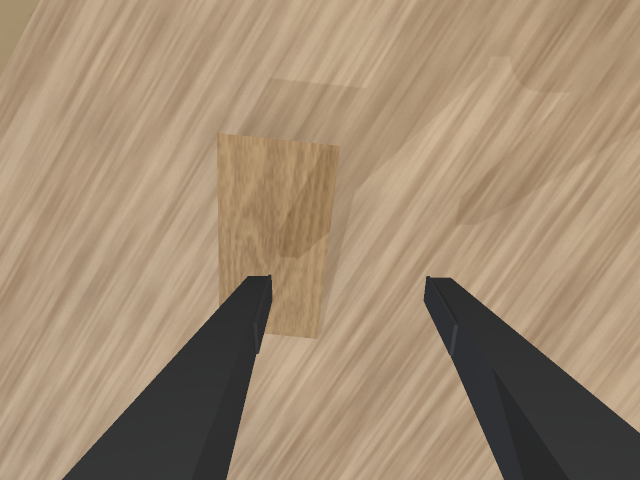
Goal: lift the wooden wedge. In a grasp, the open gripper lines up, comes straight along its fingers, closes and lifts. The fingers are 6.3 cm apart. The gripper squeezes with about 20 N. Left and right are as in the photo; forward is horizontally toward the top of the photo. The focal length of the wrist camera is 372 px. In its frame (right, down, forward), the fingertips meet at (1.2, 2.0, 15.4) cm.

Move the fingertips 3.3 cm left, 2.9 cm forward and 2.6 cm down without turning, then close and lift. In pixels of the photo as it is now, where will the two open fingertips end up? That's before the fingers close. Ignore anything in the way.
(210, 214) and (342, 214)

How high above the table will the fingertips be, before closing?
0.7 cm

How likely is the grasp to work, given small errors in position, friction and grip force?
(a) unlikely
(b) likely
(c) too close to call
b

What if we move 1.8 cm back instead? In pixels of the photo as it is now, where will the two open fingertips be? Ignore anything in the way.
(272, 330) and (423, 331)

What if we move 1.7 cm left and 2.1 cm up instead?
(215, 300) and (392, 302)

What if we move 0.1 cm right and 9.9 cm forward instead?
(271, 35) and (435, 35)

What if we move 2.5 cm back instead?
(273, 344) and (422, 345)

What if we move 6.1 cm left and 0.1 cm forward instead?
(125, 283) and (276, 284)
